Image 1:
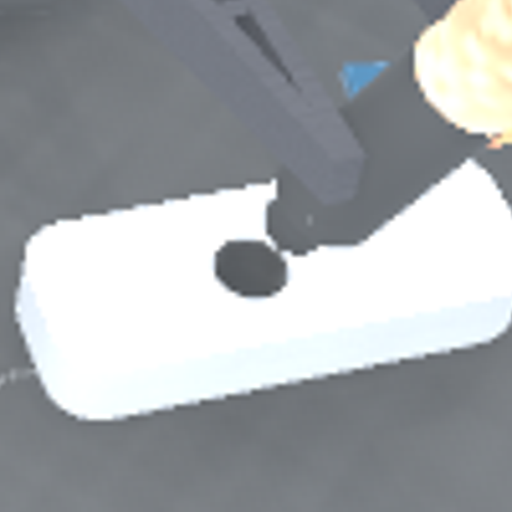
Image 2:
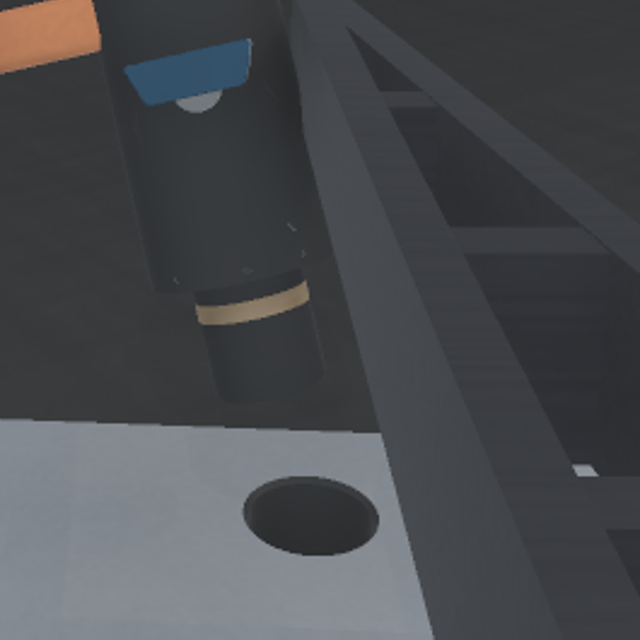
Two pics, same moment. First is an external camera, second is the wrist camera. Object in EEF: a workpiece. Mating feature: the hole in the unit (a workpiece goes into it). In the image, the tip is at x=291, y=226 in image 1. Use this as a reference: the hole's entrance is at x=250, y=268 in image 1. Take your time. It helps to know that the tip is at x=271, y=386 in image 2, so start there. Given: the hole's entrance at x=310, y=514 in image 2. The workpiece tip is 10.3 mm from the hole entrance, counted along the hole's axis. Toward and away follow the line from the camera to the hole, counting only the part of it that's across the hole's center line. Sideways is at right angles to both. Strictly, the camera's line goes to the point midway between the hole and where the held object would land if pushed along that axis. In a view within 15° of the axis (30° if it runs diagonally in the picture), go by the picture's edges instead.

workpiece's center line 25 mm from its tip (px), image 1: x=390, y=144
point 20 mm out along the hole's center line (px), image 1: x=278, y=177
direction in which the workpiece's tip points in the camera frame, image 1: [-0.33, 0.40, 0.85]
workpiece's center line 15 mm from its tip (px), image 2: x=229, y=203
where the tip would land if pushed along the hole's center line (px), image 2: x=269, y=501
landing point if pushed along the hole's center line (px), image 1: x=276, y=272
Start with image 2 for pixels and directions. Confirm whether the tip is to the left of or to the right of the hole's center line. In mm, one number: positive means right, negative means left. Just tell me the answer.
-3
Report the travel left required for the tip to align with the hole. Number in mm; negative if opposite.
-3
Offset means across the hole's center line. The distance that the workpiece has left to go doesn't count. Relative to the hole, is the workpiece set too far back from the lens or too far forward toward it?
Too far back from the lens, 1 mm.
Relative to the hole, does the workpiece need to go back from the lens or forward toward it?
Forward toward the lens, 1 mm.
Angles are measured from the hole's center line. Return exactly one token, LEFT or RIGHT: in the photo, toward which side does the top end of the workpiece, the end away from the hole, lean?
LEFT
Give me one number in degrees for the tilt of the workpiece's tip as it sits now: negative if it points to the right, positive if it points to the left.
-14.6°
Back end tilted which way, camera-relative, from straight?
Away from the camera.
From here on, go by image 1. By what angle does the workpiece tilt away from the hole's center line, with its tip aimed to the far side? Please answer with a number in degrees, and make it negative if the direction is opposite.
4.8
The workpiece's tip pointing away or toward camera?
away
